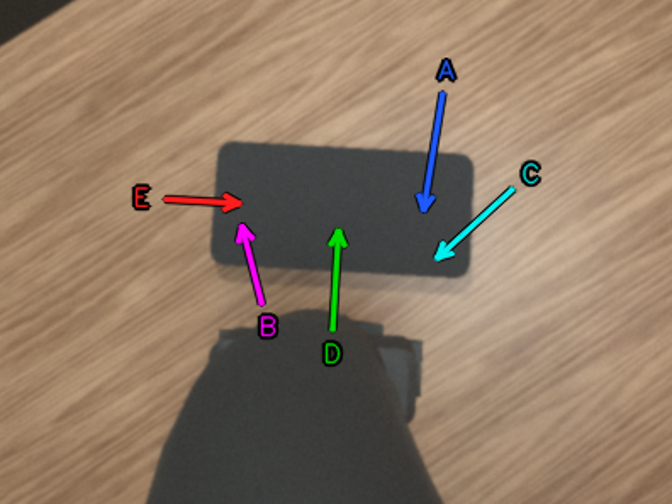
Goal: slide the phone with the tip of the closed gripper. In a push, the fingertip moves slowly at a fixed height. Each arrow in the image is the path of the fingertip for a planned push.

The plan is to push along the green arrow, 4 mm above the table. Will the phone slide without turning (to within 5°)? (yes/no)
yes

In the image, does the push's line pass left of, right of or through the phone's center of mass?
Through it

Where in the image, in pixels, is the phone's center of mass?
[343, 209]

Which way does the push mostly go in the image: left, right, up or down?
up
